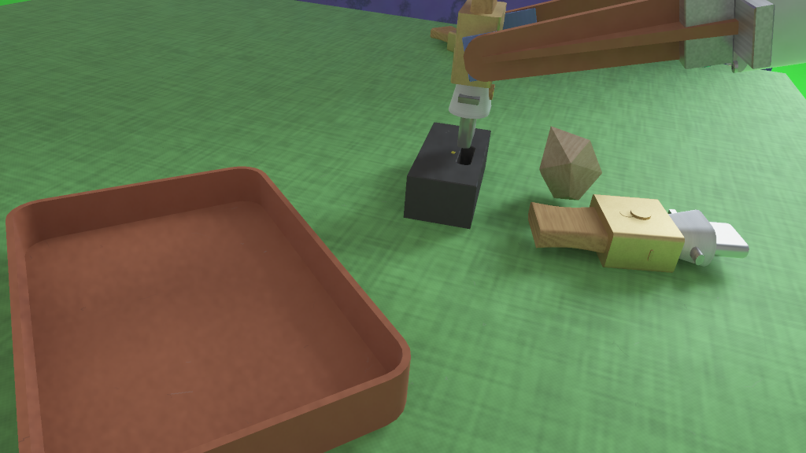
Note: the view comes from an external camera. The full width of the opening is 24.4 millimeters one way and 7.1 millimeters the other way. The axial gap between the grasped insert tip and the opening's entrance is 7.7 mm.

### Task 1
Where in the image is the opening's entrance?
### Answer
x=466, y=154
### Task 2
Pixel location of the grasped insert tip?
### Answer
x=465, y=139
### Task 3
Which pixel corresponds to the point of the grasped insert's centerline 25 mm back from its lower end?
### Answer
x=472, y=92
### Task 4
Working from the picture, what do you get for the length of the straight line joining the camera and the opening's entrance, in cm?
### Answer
30.8 cm
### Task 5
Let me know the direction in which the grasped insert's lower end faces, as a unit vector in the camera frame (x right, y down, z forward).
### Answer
[-0.07, 0.85, 0.52]
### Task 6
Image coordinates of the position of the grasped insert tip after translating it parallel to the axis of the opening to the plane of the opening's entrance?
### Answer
x=463, y=153
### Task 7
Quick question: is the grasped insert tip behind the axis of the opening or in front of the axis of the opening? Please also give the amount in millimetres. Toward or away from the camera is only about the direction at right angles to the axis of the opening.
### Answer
2 mm behind
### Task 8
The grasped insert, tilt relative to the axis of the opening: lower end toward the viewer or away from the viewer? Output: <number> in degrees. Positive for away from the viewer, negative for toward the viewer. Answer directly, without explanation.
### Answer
0.1
